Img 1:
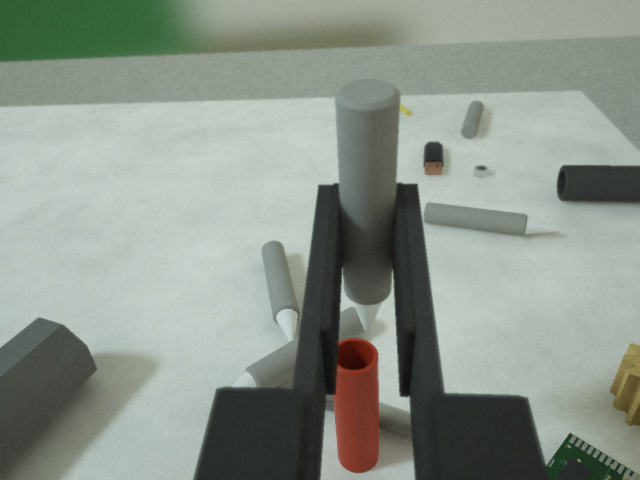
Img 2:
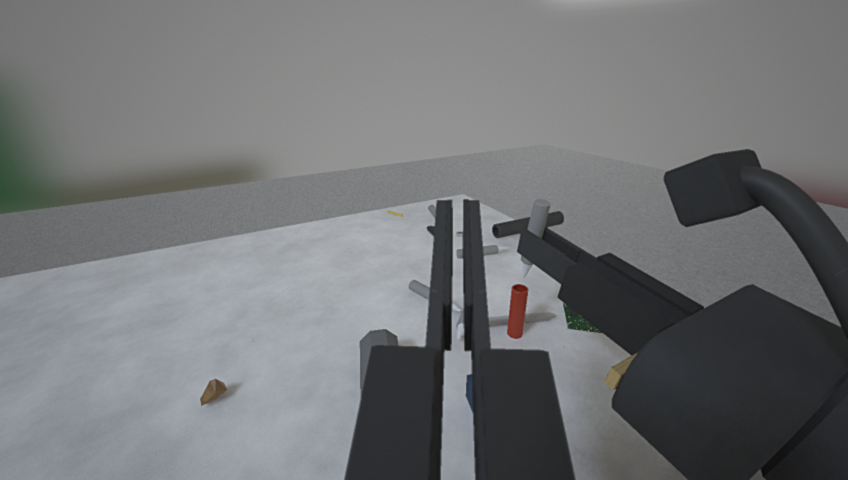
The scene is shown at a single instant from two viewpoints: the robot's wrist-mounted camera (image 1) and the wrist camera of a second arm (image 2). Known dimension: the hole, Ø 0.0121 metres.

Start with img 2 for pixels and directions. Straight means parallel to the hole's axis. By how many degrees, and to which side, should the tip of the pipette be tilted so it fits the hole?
6° to the right
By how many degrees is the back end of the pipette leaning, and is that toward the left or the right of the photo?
6°, toward the right.
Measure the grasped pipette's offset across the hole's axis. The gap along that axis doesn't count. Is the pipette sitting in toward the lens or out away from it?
out
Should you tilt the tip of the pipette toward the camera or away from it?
toward
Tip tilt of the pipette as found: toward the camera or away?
As found, the tip is tilted 4° away from the camera.
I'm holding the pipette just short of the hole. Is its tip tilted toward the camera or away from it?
Away from the camera.
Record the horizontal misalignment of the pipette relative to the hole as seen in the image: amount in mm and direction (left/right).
2.3 mm right
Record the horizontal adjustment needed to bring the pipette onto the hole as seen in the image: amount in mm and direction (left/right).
2.3 mm left
